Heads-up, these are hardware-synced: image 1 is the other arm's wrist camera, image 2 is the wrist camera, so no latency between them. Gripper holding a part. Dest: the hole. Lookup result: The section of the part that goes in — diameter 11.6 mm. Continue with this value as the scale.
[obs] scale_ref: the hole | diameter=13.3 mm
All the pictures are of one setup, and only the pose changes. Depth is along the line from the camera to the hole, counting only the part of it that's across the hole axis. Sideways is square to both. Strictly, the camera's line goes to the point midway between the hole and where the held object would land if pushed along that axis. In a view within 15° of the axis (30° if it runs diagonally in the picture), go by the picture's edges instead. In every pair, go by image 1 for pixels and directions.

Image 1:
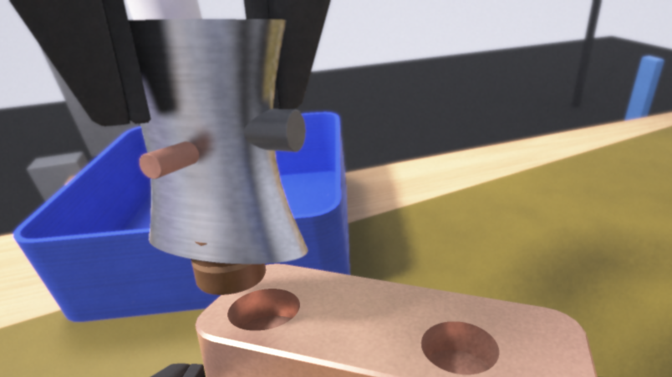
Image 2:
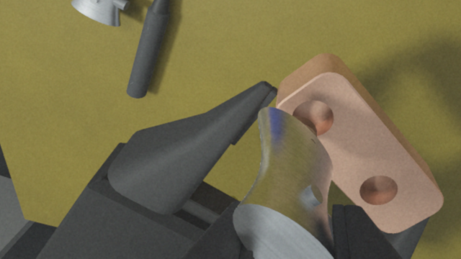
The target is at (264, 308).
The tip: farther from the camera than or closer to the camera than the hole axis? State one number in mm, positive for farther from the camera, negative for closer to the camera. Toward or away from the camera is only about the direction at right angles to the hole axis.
-1
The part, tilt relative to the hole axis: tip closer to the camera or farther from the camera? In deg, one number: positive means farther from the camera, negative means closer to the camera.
-1
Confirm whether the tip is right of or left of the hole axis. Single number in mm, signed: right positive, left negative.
-5
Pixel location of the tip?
(232, 277)
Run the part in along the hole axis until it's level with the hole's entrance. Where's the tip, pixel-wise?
(238, 315)

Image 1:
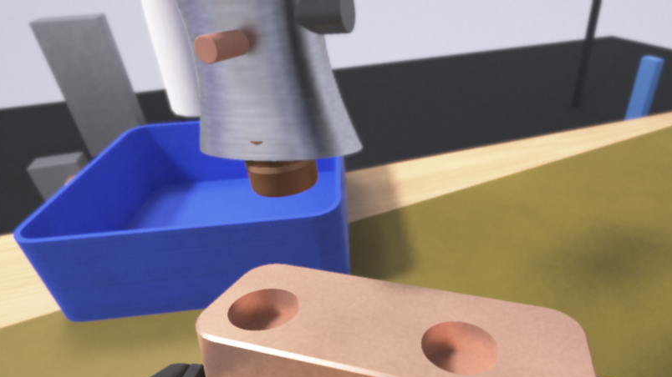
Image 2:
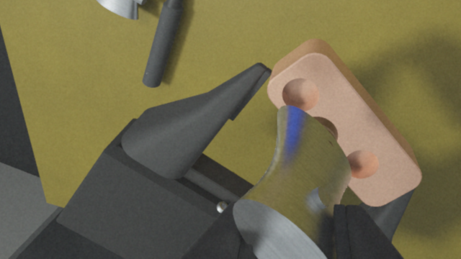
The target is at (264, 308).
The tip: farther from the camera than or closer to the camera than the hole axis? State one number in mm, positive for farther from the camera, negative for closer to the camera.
+2
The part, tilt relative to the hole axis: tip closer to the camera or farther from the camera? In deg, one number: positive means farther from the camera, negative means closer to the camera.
+3
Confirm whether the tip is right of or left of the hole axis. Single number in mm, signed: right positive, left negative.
+6
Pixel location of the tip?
(286, 184)
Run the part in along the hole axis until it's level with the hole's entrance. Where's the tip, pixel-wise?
(295, 296)

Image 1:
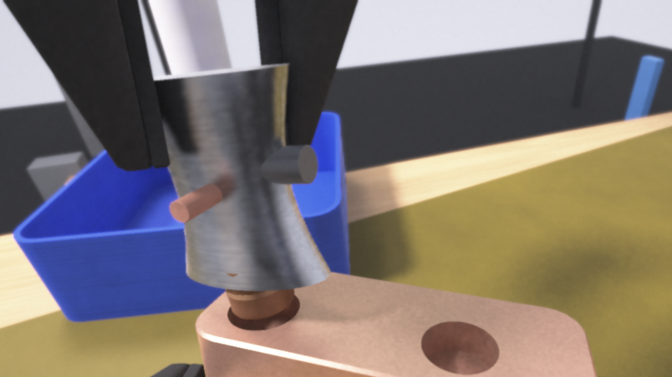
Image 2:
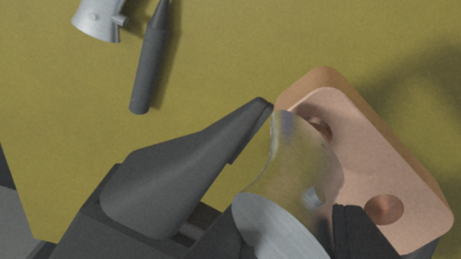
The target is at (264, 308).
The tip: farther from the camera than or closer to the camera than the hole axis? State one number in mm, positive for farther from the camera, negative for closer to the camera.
0
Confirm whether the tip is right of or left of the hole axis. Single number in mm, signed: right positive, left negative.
0
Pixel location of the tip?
(264, 301)
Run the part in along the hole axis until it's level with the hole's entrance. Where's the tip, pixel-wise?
(265, 307)

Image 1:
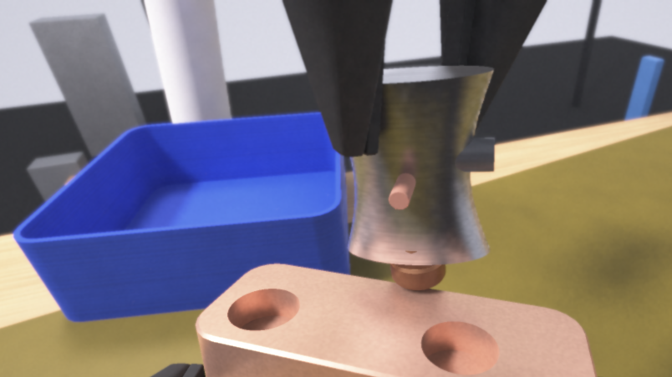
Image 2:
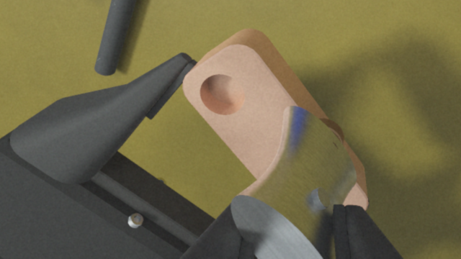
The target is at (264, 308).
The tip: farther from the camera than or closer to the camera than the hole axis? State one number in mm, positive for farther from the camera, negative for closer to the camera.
+7
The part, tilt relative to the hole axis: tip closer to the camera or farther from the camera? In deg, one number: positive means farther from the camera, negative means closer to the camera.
+5
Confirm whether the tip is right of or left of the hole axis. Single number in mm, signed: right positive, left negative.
+31
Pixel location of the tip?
(418, 273)
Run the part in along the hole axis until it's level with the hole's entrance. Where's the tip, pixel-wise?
(418, 280)

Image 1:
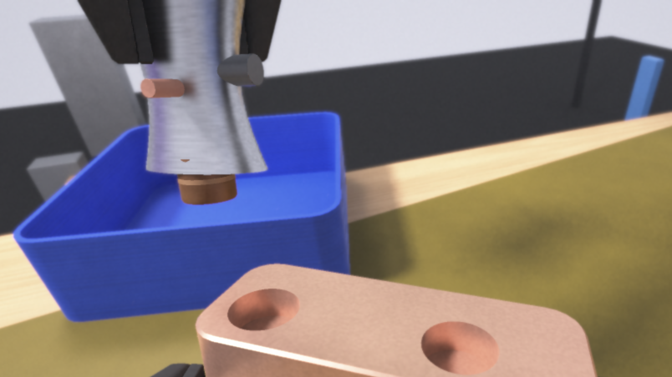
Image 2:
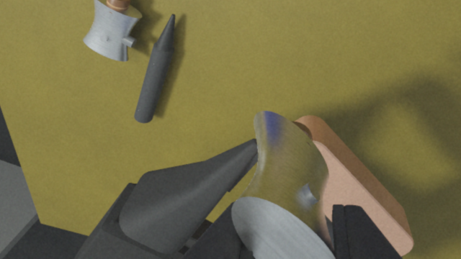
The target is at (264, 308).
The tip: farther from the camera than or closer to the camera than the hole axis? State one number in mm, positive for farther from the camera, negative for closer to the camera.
+26
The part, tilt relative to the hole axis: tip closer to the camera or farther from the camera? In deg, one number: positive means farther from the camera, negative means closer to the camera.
-7
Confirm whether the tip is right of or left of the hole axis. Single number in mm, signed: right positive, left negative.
-7
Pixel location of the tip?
(210, 198)
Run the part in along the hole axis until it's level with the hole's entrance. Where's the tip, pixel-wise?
(219, 251)
